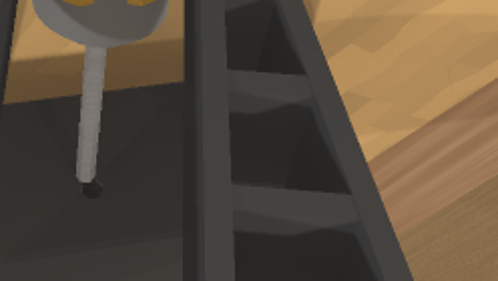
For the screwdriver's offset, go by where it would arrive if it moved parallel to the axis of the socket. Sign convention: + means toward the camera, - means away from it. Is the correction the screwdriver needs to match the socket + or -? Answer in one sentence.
The correction is +.

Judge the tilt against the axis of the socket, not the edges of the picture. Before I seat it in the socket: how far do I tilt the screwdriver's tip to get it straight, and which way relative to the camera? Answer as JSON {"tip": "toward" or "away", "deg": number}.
{"tip": "away", "deg": 13}

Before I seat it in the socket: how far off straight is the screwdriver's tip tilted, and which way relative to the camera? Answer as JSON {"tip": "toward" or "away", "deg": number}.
{"tip": "toward", "deg": 13}

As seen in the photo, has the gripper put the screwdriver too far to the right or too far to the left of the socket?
It has put it too far to the left.

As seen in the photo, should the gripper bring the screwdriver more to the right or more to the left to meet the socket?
It should bring it more to the right.

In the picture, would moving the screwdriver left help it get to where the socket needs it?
No

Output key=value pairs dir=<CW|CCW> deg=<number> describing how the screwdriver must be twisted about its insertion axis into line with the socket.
dir=CCW deg=16

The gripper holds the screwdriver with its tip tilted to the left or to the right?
The tip is tilted to the right.

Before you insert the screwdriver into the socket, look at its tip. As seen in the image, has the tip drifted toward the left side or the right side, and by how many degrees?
The right side, 5 degrees

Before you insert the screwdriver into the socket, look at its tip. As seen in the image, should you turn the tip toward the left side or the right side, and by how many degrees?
The left side, 5 degrees
